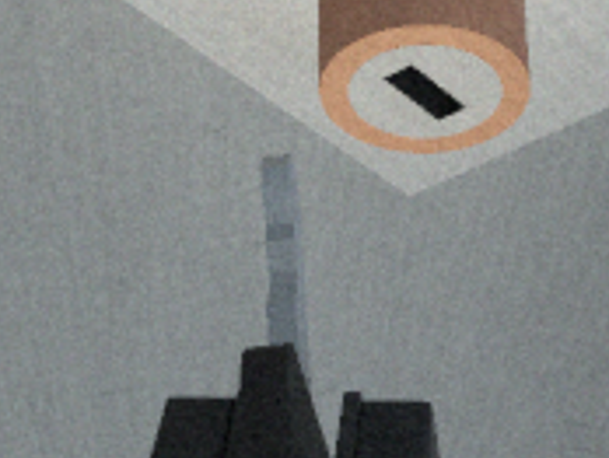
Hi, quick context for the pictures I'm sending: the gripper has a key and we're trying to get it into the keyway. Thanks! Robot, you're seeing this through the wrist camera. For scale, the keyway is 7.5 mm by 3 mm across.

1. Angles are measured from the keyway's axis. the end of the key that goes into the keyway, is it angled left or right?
left

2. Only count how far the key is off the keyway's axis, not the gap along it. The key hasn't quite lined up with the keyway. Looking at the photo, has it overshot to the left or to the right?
It has overshot to the left.

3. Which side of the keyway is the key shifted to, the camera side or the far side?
The far side, 5.5 mm.

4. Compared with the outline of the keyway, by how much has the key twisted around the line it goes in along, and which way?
Clockwise, 32°.

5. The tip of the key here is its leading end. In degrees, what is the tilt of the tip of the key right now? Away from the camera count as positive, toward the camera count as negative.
+2°
